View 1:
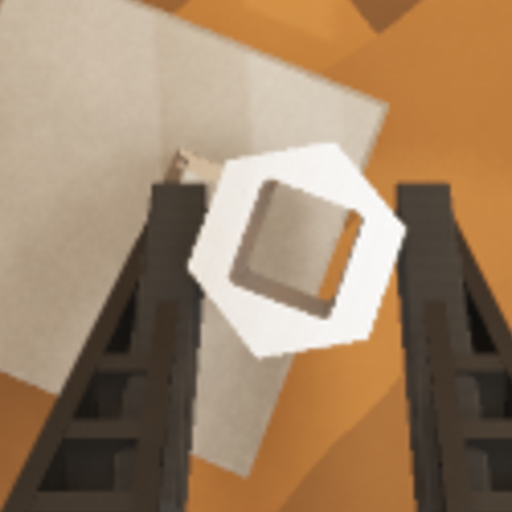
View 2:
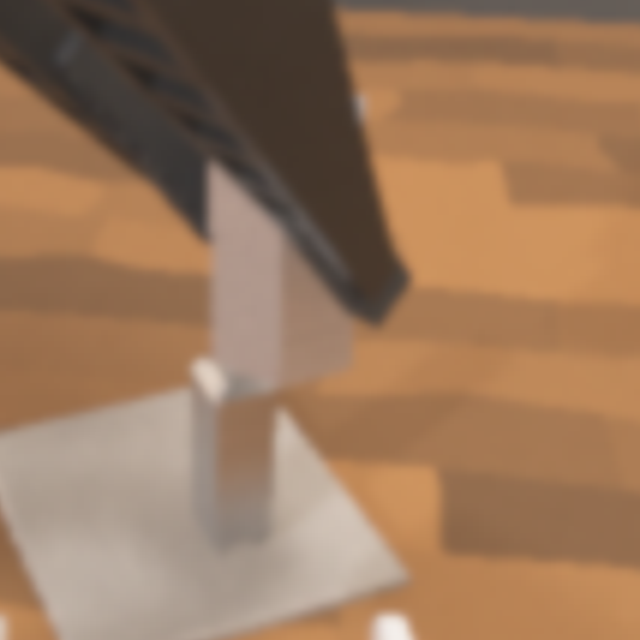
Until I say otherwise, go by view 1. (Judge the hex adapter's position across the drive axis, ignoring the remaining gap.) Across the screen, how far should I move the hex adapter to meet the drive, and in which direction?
12 mm to the left
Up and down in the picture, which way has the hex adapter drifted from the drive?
Down
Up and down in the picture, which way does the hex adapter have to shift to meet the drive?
Up
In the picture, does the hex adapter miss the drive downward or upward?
It misses downward in the picture.
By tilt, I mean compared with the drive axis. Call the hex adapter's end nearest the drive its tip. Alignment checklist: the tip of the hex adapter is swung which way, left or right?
right
